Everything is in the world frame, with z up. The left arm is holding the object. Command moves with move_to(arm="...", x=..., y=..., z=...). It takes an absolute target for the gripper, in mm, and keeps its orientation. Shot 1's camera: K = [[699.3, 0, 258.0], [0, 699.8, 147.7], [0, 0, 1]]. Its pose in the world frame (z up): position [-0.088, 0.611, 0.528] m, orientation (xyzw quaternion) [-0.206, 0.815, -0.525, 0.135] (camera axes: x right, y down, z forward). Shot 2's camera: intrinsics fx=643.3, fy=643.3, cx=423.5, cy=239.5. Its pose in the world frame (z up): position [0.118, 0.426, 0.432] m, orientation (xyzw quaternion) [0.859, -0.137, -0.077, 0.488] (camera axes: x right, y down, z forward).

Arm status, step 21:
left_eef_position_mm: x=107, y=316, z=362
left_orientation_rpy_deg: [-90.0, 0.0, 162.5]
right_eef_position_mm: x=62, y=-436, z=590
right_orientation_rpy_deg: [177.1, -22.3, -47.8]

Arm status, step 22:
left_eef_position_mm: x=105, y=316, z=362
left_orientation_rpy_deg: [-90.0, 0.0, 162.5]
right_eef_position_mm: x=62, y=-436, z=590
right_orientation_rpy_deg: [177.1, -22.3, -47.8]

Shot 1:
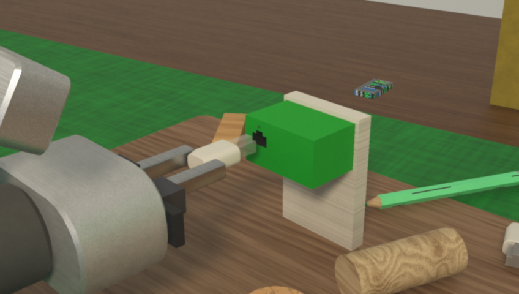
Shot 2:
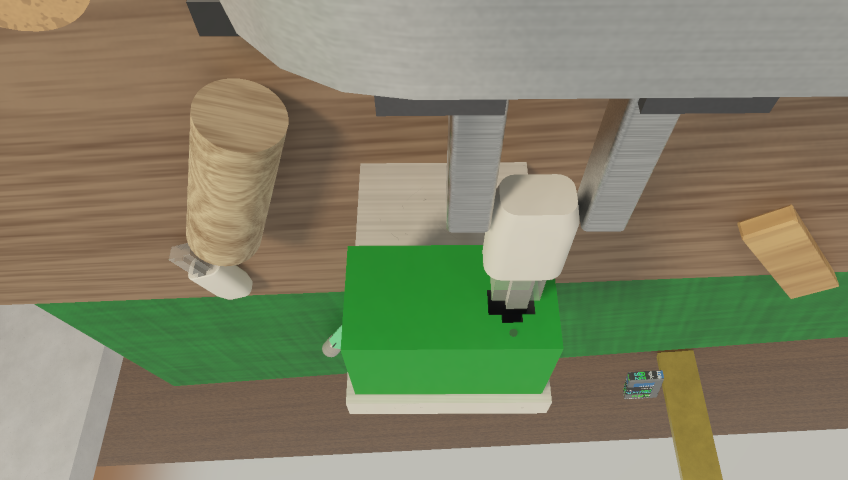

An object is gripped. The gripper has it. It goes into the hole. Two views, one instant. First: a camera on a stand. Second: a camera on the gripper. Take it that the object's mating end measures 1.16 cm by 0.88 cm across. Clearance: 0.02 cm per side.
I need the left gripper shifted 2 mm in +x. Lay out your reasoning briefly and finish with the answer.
Now at x=105, y=316, z=362
Move by x=2, y=0, z=0
x: 105 + 2 = 107
y: 316 + 0 = 316
z: 362 + 0 = 362
Final answer: move_to(arm="left", x=107, y=316, z=362)
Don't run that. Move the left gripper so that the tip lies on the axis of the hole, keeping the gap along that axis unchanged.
move_to(arm="left", x=105, y=316, z=362)
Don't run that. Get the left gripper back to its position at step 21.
move_to(arm="left", x=107, y=316, z=362)
